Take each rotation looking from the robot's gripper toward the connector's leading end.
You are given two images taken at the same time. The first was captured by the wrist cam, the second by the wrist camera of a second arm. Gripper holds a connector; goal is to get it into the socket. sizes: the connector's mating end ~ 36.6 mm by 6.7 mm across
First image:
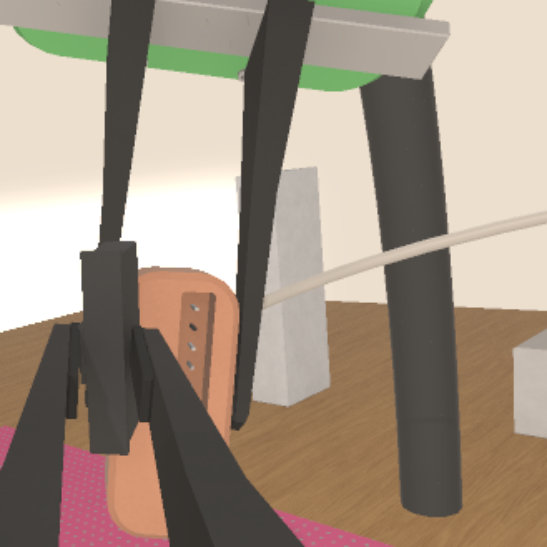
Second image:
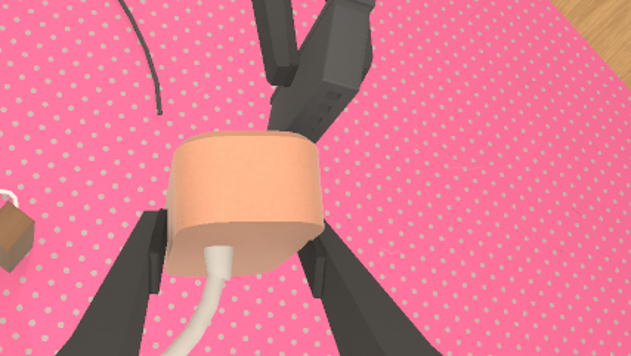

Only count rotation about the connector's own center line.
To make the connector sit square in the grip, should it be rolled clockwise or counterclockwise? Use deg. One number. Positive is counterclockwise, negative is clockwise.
-6
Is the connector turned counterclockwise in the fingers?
Yes
